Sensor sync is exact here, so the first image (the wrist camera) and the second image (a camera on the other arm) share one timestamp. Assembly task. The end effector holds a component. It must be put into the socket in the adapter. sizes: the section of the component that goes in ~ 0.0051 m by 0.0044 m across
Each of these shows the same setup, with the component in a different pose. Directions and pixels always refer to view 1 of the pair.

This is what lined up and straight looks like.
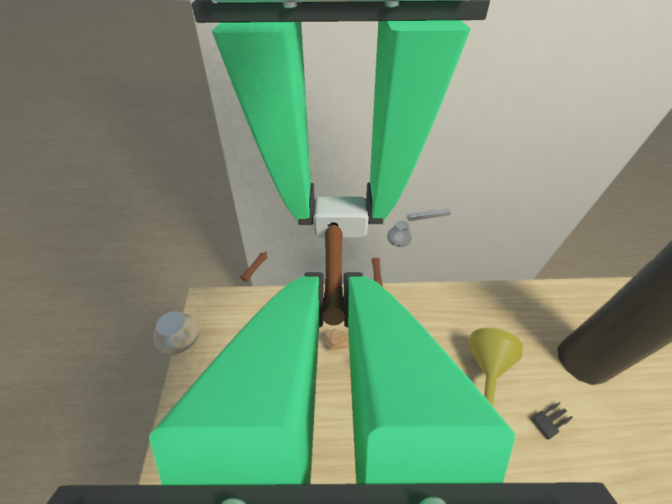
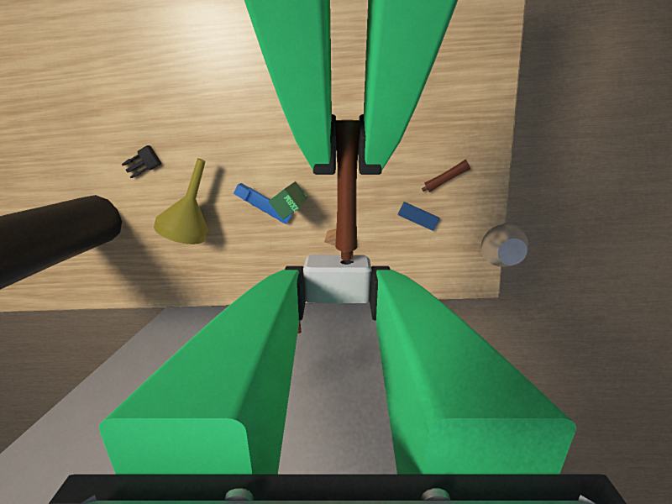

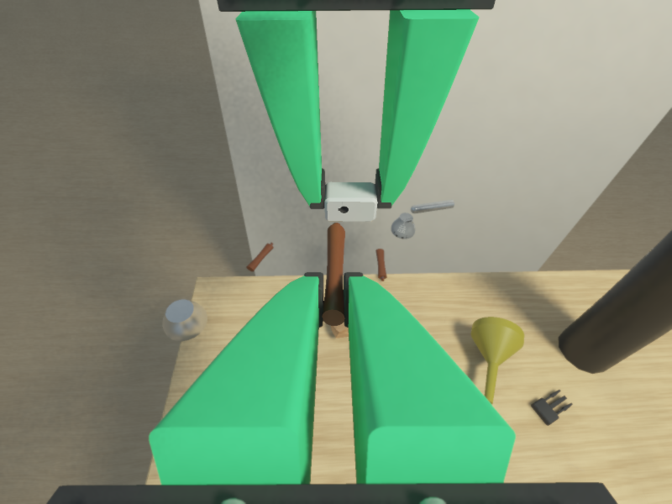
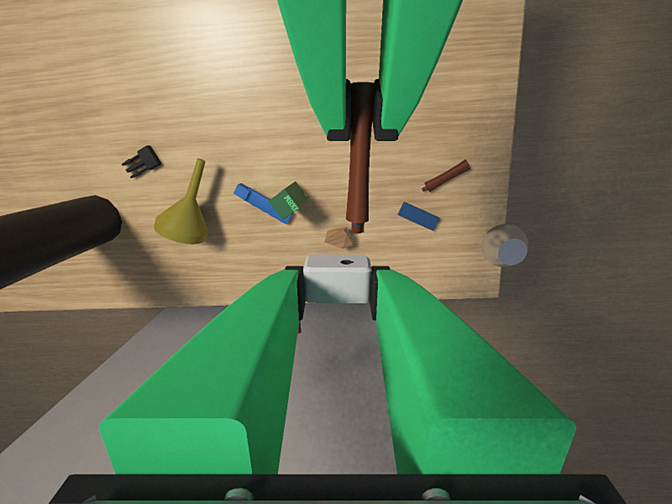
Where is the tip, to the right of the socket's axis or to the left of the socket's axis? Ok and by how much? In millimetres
4.1 mm left
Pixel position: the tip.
(336, 225)
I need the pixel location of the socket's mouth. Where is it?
(344, 209)
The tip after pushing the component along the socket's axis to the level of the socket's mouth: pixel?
(336, 208)

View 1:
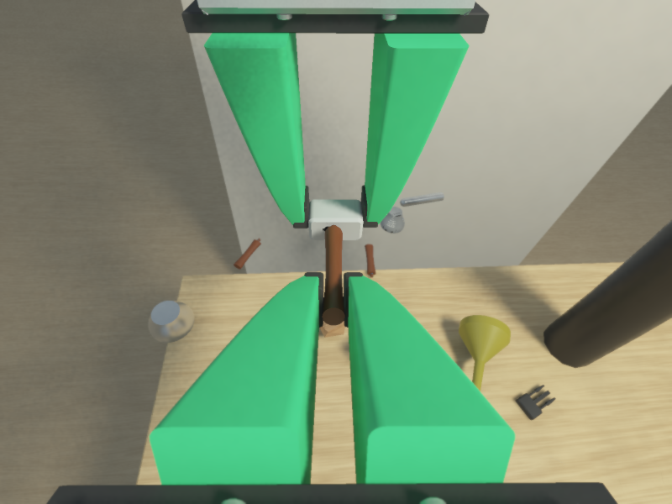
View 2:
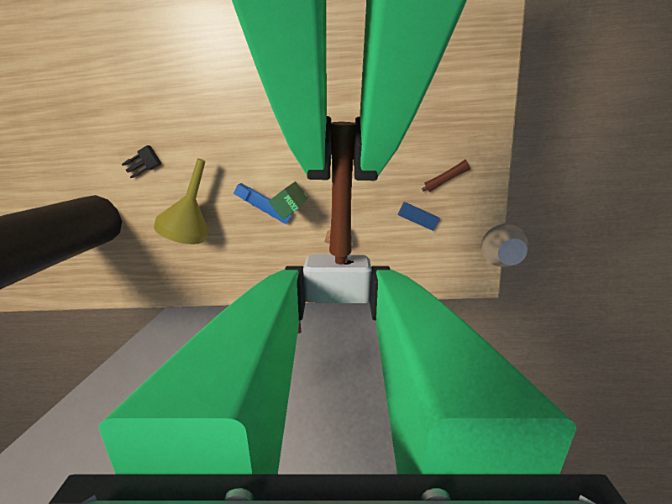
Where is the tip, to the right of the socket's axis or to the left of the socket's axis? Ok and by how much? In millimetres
2.6 mm right
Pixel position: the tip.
(333, 227)
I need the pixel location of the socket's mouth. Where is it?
(328, 229)
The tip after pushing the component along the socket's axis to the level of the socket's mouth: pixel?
(333, 226)

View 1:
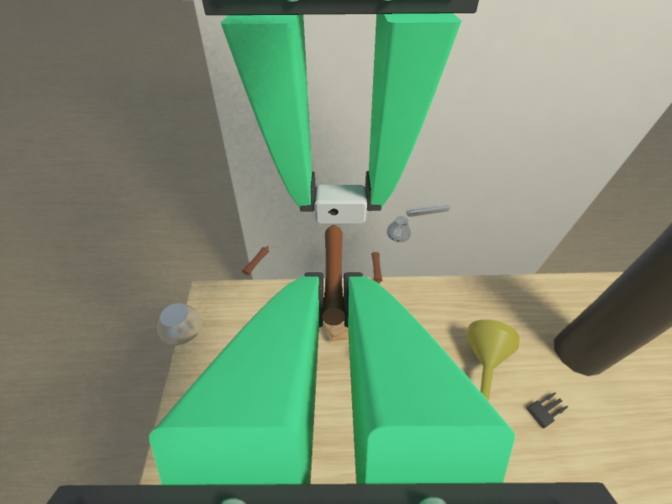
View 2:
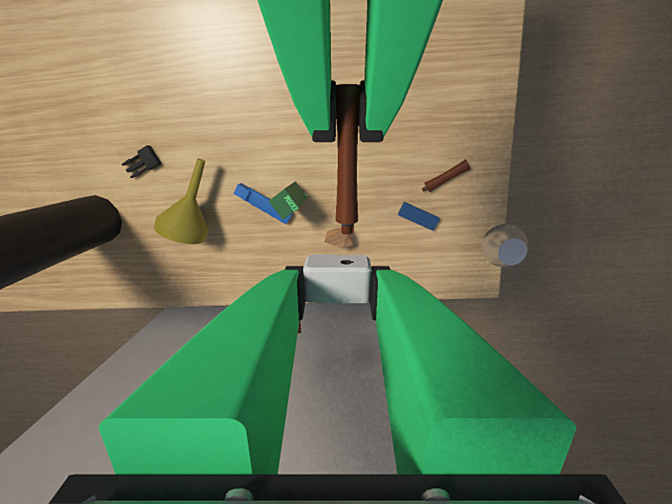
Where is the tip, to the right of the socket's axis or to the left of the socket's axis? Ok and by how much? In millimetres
0.1 mm left
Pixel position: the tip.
(333, 227)
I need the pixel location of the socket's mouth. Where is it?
(333, 212)
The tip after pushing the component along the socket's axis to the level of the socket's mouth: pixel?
(333, 211)

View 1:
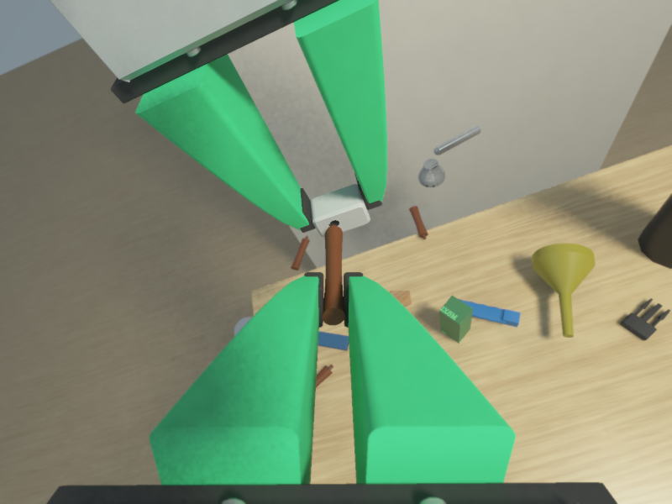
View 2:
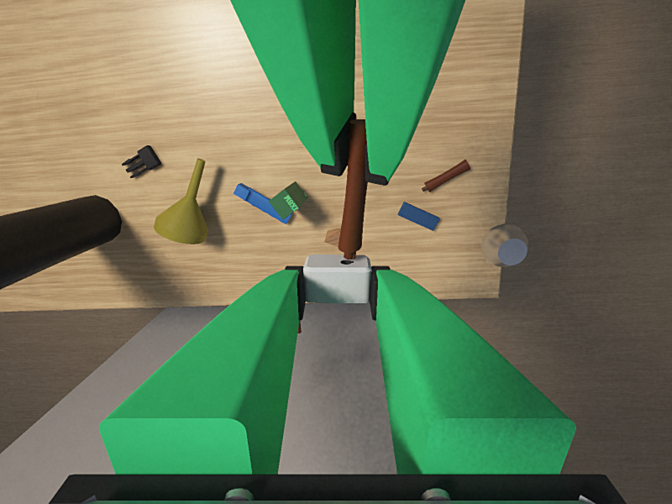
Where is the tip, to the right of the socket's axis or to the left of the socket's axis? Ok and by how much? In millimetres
0.9 mm left
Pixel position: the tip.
(333, 227)
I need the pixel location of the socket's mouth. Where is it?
(334, 223)
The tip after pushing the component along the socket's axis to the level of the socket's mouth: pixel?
(333, 225)
